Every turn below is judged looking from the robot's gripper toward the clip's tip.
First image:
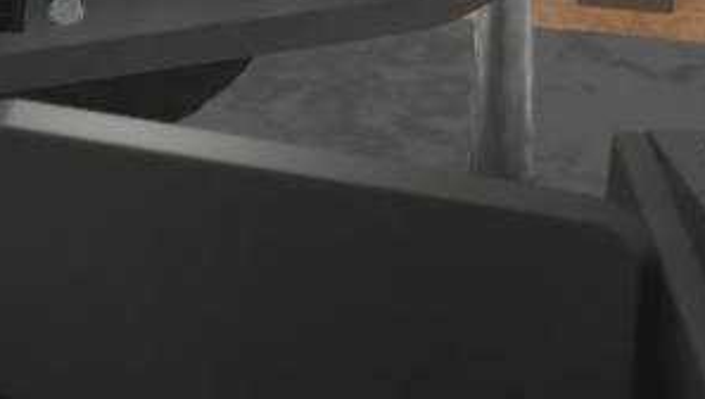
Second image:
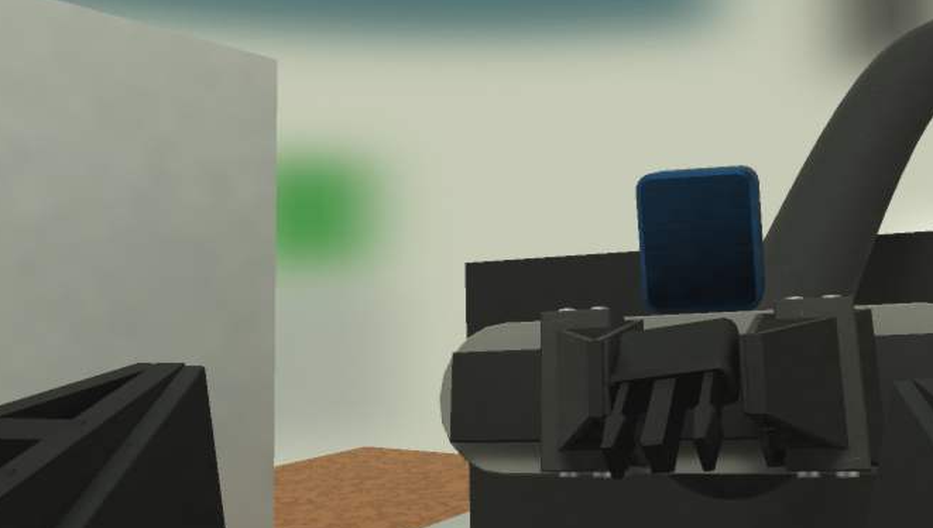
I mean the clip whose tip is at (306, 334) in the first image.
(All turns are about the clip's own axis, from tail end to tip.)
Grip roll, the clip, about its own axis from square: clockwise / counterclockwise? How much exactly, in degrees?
clockwise, 8.4 deg
